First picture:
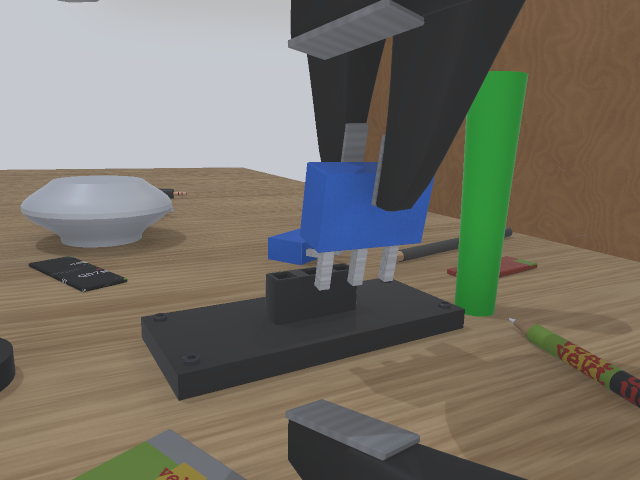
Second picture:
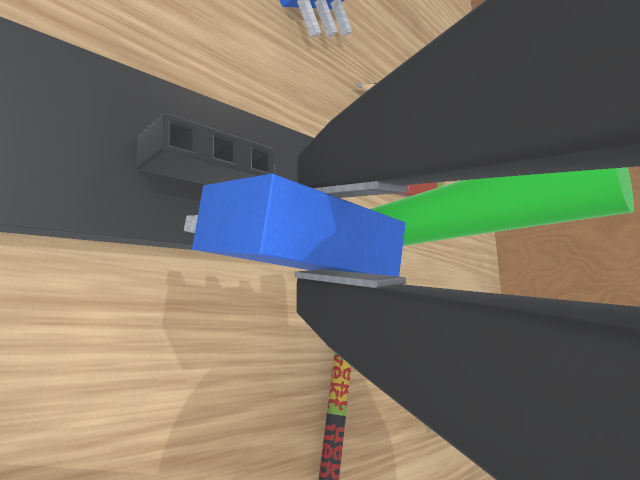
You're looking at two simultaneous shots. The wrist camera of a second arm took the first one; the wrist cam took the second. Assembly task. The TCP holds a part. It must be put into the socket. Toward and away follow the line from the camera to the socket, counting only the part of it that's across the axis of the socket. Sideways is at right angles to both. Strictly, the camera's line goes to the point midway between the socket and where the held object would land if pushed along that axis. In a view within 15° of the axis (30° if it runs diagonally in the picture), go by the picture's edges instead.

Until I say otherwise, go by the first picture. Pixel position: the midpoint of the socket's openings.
[313, 271]
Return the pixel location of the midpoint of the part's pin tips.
[354, 282]
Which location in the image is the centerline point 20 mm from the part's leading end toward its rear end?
[363, 225]
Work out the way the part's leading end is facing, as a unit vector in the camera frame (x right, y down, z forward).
[-0.11, 0.92, 0.37]
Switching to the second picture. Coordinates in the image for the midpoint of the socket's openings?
[225, 148]
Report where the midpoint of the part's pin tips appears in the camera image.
[235, 234]
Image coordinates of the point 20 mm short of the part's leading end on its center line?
[284, 234]
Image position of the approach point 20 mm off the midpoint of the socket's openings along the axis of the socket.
[271, 121]
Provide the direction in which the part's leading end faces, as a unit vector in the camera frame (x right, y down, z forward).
[-0.69, -0.02, 0.73]
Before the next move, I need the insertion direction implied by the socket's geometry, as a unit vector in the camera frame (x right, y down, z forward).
[-0.70, 0.17, 0.69]
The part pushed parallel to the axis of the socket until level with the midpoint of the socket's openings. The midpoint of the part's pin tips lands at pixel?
[231, 235]
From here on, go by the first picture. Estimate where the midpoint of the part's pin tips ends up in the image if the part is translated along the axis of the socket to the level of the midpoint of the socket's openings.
[354, 288]
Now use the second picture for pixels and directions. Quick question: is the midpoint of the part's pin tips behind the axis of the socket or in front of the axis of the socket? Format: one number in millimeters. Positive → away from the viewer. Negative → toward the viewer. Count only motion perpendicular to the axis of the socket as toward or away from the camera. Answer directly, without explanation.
-10.7
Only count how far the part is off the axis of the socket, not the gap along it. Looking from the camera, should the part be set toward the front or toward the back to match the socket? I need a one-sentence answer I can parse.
It should be set toward the back.
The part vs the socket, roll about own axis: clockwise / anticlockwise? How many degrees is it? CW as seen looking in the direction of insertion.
4° clockwise
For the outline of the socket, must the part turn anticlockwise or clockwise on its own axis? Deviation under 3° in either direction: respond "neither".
Anticlockwise
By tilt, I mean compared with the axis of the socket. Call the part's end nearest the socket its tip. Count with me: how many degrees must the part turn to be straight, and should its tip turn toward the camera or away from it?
6 degrees, toward the camera.
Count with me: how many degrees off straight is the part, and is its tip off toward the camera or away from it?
6 degrees, away from the camera.
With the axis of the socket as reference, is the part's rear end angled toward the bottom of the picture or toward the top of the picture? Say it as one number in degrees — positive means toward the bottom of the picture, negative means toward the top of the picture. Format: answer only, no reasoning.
9
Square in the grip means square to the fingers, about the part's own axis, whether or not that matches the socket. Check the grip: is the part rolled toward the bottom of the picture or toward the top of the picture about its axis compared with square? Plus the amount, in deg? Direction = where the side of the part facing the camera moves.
11° up
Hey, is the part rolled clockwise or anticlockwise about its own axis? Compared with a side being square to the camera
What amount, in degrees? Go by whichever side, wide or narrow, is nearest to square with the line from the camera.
10° clockwise
